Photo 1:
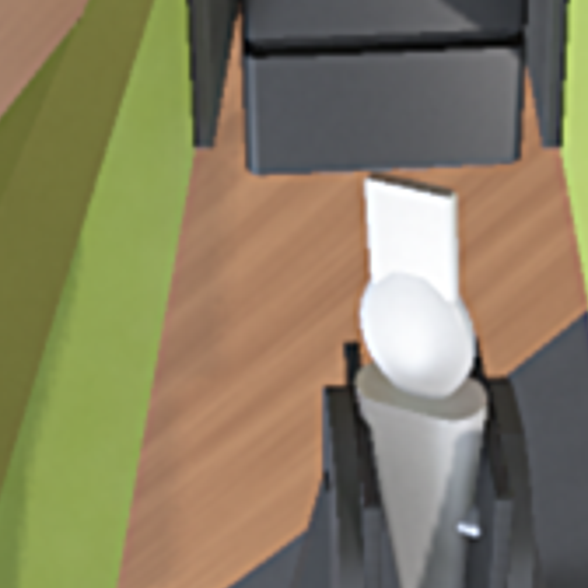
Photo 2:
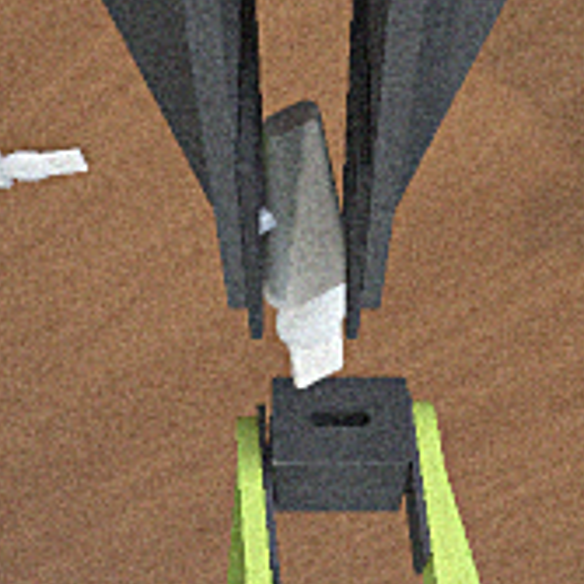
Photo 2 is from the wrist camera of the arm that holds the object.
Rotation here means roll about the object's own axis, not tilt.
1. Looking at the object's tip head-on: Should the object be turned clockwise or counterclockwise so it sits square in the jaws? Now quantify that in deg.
Counterclockwise, 29°

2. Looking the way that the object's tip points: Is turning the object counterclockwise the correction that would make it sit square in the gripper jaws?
No

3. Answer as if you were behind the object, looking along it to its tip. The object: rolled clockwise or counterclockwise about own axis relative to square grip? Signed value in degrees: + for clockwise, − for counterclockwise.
-29
